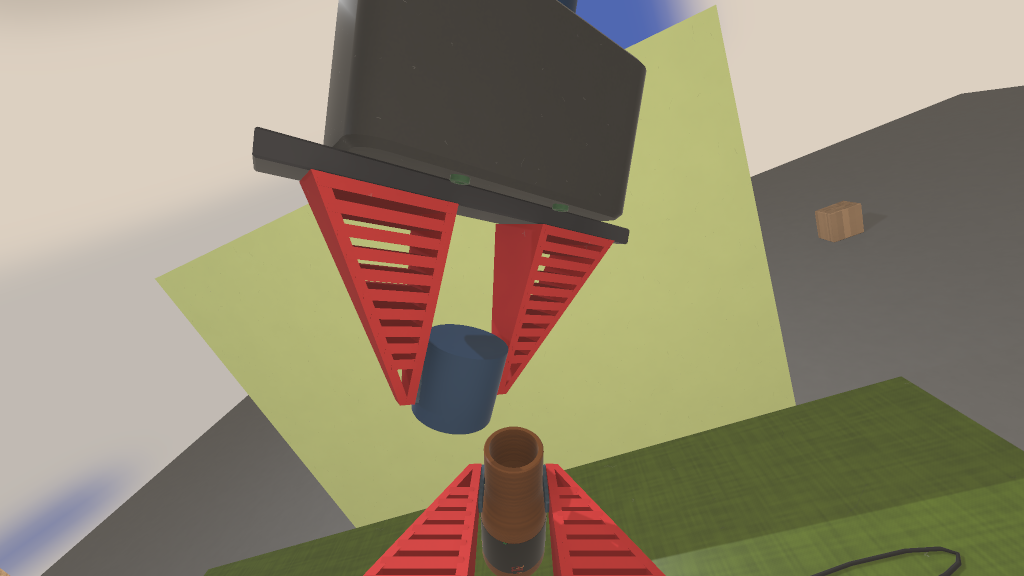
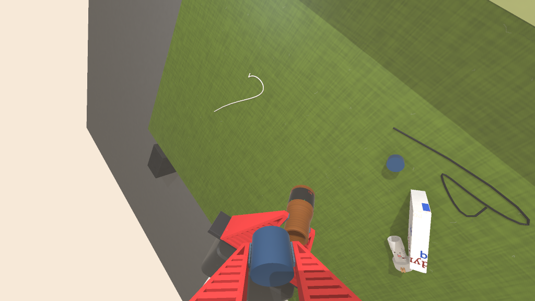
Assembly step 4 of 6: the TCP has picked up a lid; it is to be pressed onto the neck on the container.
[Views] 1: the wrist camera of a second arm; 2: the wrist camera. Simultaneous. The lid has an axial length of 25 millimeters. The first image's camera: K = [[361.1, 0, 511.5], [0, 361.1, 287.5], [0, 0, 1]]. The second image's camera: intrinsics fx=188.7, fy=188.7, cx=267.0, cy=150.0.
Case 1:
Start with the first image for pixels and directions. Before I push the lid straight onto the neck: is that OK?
Not yet. Tilt the lid's back end 14.7° left and 7.8° towards the camera, pivoting on its leading end. Move the lid 20.2 mm right and 4.7 mm towards the camera. Then slide it straight on.
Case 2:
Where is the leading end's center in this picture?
(451, 409)
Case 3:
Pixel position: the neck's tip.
(513, 447)
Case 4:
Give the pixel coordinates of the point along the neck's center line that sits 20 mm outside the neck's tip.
(513, 399)
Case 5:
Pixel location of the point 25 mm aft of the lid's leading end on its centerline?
(467, 340)
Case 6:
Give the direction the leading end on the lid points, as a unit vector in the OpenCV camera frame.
[-0.24, 0.95, 0.21]
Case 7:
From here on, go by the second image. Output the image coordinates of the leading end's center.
(270, 237)
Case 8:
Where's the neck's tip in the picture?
(295, 237)
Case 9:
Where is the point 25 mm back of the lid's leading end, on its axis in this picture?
(272, 275)
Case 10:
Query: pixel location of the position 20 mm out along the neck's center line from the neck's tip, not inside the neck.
(290, 262)
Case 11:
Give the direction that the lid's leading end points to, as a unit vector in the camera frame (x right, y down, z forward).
[-0.01, -0.50, 0.87]
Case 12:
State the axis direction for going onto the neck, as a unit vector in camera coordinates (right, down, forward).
[0.27, -0.49, 0.83]
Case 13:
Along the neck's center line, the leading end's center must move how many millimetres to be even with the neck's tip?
13.8 mm
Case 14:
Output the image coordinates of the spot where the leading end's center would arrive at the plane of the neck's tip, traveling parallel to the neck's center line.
(275, 222)
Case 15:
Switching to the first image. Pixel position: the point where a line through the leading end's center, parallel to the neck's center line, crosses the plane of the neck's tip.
(454, 441)
